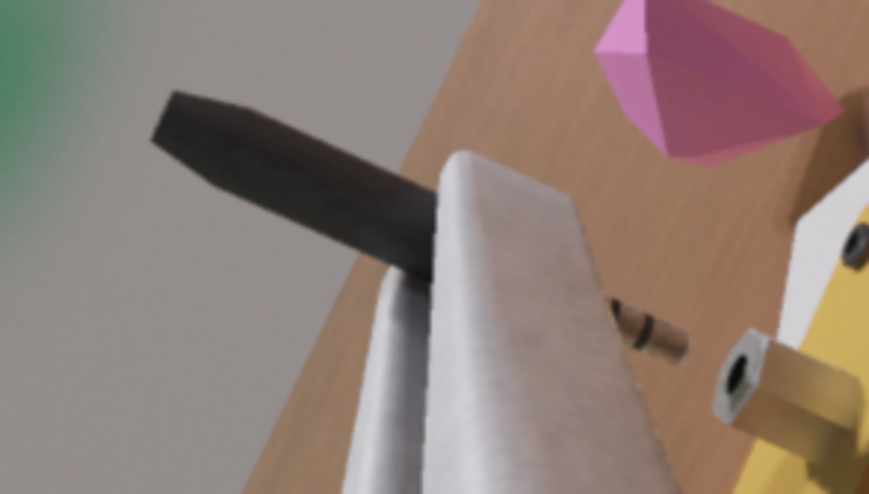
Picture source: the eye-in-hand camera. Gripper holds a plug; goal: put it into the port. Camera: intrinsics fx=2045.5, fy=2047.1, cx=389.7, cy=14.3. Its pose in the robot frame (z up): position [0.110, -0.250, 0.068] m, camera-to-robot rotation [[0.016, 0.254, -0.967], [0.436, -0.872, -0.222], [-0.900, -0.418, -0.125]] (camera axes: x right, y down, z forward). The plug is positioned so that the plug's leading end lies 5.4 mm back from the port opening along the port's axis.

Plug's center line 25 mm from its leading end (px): (444, 242)
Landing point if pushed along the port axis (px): (736, 374)
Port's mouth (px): (736, 374)
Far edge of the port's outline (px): (729, 371)
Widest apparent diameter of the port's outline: 44 px
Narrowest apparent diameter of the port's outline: 15 px
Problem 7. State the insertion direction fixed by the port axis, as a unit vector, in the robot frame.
[0.00, 0.00, -1.00]
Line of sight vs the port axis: 70 degrees
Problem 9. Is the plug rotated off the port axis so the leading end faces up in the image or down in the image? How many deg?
0 degrees
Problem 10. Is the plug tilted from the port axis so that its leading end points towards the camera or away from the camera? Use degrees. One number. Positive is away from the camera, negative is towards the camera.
0
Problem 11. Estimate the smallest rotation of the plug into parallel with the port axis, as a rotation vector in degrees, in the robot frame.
[0, 0, 0]
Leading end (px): (685, 351)
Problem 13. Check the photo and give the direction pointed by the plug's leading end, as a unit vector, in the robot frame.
[0.00, 0.00, -1.00]
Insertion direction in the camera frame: [0.90, 0.42, 0.12]
